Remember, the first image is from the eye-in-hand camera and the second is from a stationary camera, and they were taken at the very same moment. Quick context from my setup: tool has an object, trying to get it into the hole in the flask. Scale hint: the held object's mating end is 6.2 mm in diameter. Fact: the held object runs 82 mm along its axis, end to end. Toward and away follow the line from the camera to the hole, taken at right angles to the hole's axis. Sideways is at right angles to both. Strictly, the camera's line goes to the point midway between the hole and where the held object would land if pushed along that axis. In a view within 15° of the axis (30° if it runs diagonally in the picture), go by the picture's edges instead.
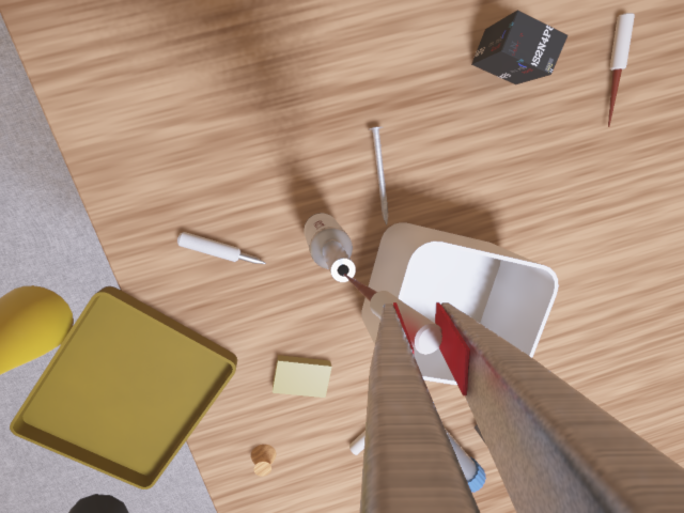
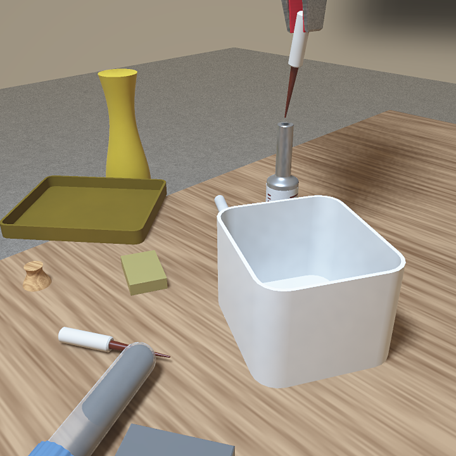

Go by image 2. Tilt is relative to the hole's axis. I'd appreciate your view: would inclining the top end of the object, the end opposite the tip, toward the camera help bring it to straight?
No
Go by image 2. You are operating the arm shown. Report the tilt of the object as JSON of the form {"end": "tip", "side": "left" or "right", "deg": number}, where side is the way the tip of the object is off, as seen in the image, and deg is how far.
{"end": "tip", "side": "left", "deg": 7}
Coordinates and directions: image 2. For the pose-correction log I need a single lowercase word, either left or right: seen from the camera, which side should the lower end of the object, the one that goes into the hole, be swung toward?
right
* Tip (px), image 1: (344, 274)
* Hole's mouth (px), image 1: (343, 270)
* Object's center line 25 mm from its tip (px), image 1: (363, 289)
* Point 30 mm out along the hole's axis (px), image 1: (353, 288)
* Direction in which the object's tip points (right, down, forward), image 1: [-0.33, -0.23, 0.91]
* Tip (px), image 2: (285, 117)
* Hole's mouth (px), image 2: (285, 124)
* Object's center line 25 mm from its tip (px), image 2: (290, 88)
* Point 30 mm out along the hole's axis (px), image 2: (287, 87)
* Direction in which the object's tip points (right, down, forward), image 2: [-0.10, 0.78, 0.61]
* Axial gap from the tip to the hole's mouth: 5.6 mm
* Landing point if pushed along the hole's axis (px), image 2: (284, 124)
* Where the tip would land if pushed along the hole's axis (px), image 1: (343, 271)
